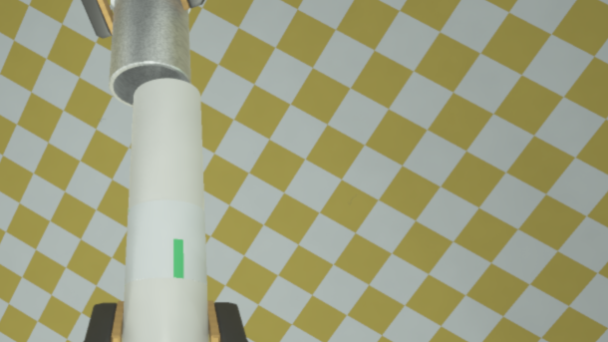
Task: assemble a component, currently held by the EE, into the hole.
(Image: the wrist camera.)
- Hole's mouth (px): (150, 87)
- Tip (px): (167, 95)
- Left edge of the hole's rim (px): (113, 87)
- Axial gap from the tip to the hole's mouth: 2.9 mm
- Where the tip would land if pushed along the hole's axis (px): (167, 89)
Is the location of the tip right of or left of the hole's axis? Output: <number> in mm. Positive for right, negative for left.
+6.2
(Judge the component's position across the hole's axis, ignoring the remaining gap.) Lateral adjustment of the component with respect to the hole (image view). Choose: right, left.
Left
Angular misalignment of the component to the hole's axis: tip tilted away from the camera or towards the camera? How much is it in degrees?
Towards, 0.5°
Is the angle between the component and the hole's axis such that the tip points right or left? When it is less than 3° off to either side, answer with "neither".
neither
